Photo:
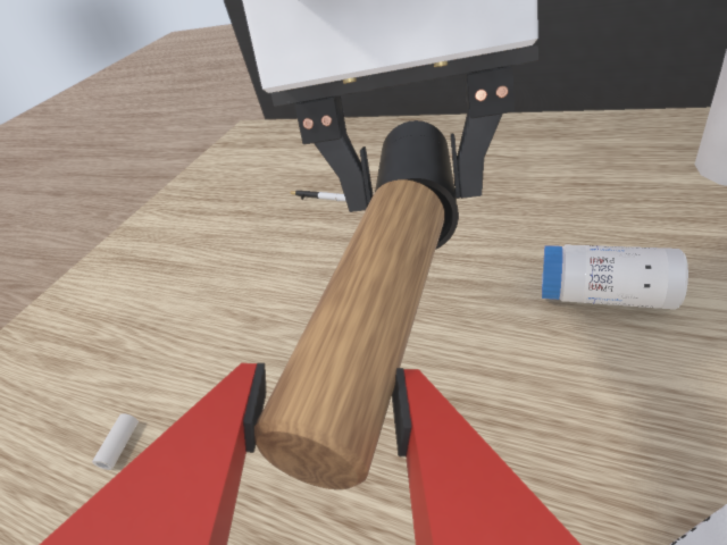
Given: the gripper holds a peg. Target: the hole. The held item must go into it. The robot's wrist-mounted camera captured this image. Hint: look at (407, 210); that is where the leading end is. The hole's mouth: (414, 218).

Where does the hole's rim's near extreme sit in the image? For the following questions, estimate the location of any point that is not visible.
(415, 183)
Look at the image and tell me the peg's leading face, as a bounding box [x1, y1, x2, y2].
[376, 181, 440, 235]
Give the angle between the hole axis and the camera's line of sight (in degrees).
29 degrees
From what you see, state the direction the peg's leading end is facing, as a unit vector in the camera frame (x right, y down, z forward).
[0.30, -0.65, 0.69]
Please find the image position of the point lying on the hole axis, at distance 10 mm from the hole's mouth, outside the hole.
(414, 229)
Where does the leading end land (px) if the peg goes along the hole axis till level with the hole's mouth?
(407, 203)
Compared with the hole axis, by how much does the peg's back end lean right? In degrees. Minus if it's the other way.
-12
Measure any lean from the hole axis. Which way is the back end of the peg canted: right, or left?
It's canted left.
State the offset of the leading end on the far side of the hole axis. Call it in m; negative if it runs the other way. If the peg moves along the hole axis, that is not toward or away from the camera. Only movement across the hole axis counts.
-0.0072
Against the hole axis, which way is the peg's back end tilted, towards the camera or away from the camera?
Away
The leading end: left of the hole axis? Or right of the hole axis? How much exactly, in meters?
Left, 0.0029 m
